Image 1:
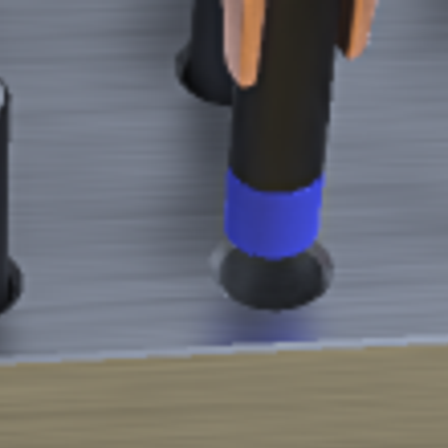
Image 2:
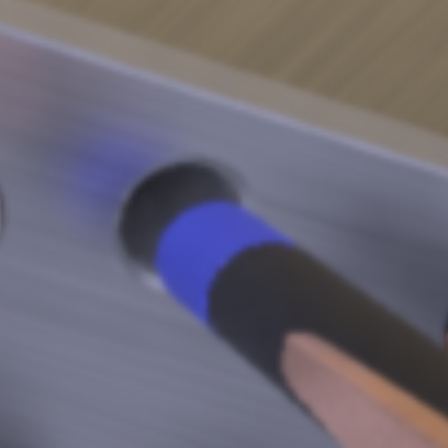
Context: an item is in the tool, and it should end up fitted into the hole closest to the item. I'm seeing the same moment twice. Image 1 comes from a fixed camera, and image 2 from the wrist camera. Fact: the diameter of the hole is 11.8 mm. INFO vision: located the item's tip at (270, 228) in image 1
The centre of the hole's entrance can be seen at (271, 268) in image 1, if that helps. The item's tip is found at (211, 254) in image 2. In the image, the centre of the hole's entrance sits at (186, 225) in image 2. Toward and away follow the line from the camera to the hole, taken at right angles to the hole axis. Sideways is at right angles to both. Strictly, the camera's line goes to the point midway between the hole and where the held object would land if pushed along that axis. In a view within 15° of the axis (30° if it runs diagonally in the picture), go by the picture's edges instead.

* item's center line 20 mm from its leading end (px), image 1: (283, 83)
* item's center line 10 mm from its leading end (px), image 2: (270, 300)
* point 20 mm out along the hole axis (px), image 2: (304, 316)
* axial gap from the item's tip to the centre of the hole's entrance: 4.9 mm
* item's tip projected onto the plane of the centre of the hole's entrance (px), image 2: (185, 234)
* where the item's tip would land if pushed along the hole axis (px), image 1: (267, 263)

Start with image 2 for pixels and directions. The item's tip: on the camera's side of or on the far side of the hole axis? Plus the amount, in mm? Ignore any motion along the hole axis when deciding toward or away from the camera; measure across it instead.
0.6 mm to the far side
